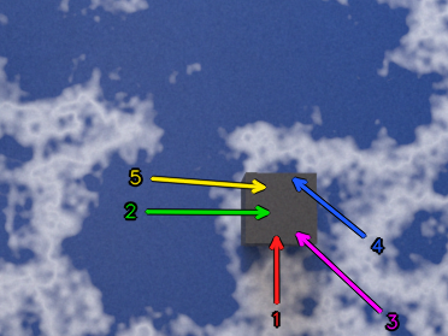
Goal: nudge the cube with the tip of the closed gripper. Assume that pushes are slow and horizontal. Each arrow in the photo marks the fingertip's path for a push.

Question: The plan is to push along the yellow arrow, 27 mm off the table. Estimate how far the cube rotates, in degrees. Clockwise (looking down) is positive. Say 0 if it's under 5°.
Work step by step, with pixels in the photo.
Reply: The push goes from (152, 178) to (263, 187).
In the photo, it goes mostly right.
The center of mass is at (276, 211).
The push's line passes above the center of mass.
Pushing right, above the center of mass, turns it clockwise.
Answer: 26
